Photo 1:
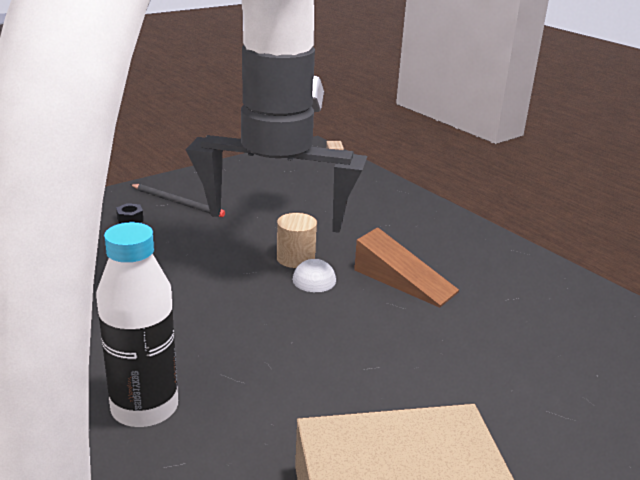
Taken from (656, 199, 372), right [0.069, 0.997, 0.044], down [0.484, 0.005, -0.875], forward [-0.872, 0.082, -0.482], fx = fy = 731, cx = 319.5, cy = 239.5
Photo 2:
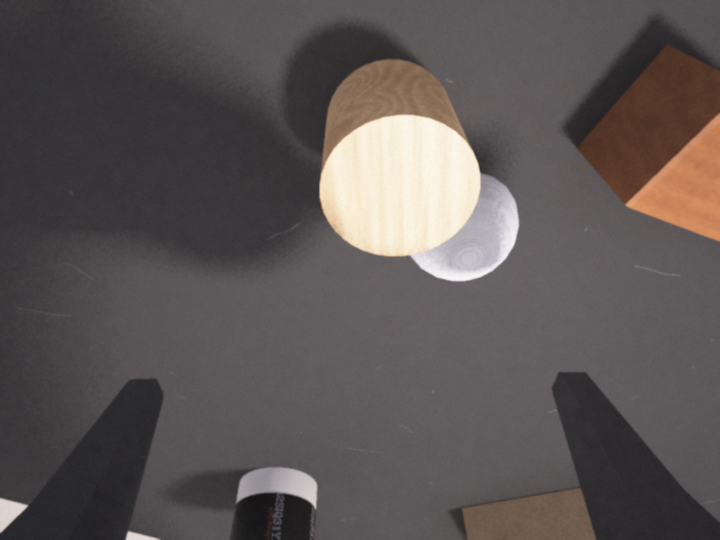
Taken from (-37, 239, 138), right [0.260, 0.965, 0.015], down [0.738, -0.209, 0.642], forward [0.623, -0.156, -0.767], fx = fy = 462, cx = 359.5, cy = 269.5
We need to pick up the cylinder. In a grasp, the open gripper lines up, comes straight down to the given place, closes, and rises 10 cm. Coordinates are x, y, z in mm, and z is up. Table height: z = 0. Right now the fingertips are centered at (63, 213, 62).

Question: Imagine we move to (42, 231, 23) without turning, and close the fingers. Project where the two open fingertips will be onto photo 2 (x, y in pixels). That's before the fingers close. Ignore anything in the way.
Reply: (218, 225) and (573, 220)

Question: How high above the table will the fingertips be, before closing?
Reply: 23 mm

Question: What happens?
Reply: It slips out as the fingers close.
